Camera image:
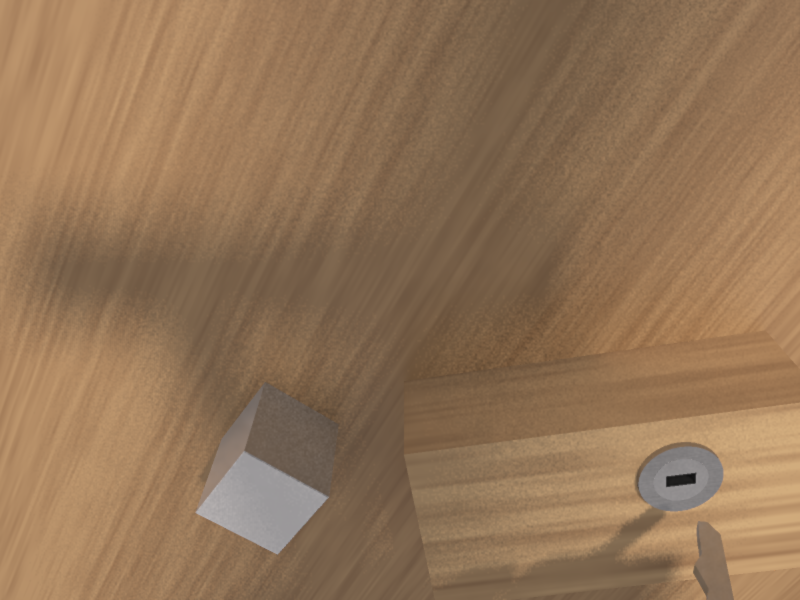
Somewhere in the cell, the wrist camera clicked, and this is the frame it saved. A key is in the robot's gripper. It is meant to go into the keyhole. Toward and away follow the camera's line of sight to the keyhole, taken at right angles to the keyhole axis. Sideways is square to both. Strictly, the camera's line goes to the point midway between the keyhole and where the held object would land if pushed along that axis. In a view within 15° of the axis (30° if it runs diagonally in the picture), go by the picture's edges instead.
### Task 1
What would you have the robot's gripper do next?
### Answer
Swing the key's rear end 13° to the right, pivoting on its leading end. Turn it 6° anticlockwise, as seen from its rear end. Move the key 2.6 mm toward the viewer. Then push it straight in.
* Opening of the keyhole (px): (680, 479)
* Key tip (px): (701, 525)
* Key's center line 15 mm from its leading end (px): (712, 586)
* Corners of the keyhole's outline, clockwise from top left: (665, 476), (696, 472), (696, 483), (665, 487)
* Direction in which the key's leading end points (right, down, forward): [0.19, -0.55, 0.81]
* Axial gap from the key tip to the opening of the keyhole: 11.7 mm
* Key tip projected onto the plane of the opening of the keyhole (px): (683, 488)
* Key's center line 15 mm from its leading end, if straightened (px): (729, 581)
